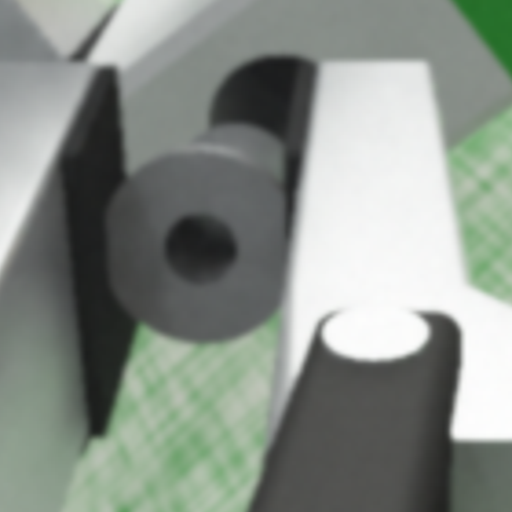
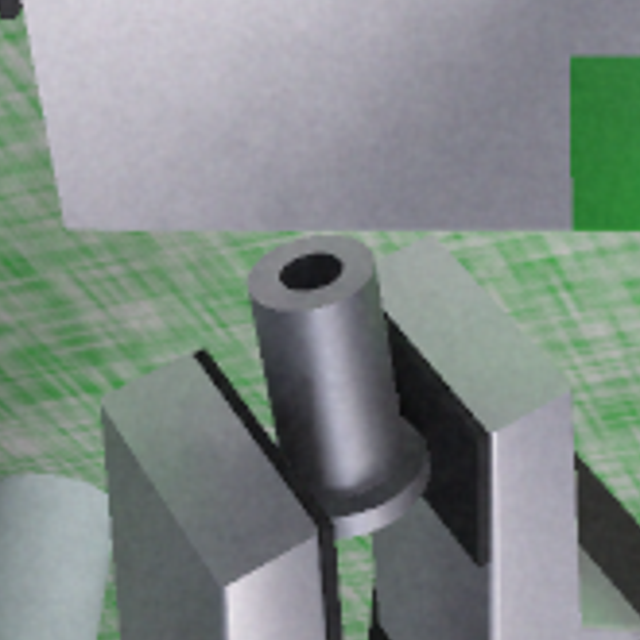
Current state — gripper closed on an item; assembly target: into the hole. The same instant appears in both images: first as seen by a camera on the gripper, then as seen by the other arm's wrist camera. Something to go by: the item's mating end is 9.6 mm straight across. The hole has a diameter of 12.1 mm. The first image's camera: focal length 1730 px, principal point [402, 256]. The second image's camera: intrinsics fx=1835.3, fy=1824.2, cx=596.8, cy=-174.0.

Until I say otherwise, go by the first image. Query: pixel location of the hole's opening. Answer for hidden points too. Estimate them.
[282, 124]
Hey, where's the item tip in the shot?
[237, 186]
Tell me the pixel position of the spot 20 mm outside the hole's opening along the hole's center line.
[260, 218]
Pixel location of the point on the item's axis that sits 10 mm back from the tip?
[220, 216]
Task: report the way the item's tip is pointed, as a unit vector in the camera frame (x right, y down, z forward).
[0.03, -0.24, 0.97]
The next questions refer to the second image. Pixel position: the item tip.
[311, 271]
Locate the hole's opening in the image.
[334, 140]
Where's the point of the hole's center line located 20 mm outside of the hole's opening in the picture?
[352, 341]
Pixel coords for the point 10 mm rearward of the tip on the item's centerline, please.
[330, 380]
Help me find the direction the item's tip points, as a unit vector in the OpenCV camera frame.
[-0.09, -0.93, -0.37]
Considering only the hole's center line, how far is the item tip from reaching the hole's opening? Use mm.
11.9 mm
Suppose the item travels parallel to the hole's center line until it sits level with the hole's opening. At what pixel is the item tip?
[298, 148]
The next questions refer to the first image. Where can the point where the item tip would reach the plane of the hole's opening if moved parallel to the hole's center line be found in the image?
[251, 133]
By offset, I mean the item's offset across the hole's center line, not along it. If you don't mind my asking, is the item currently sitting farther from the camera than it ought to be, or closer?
farther
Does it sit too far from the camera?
Yes.
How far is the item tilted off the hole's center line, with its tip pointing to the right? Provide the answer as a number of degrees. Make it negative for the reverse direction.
3.3
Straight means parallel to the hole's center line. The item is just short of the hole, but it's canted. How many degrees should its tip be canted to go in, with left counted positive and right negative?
+3.3°
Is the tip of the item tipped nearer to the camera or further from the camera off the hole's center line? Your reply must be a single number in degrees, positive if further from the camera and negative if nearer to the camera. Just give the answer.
9.0
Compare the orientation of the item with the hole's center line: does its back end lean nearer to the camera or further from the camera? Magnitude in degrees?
nearer, 9.0°
